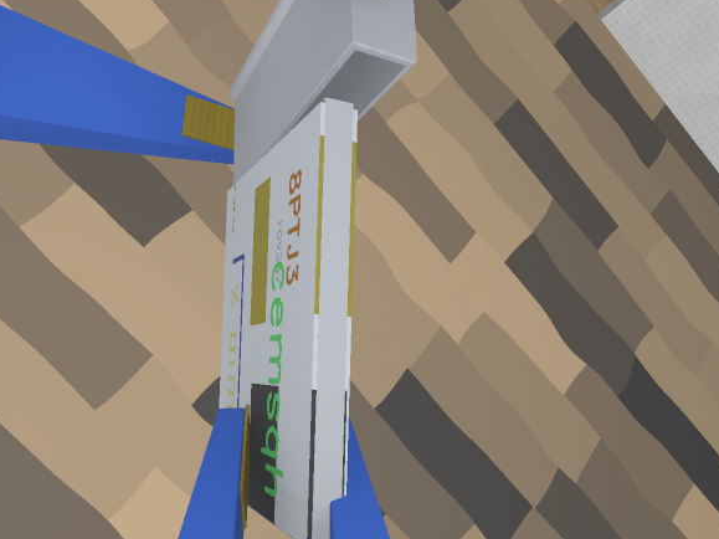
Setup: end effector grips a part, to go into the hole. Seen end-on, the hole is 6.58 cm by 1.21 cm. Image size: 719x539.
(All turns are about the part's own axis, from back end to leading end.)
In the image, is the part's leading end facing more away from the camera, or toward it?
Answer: Away

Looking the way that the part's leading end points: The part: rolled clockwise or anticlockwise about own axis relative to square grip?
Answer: Clockwise

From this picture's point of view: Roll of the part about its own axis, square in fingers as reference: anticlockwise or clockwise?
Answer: Clockwise

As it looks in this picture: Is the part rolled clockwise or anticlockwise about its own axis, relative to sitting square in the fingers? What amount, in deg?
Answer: 23° clockwise
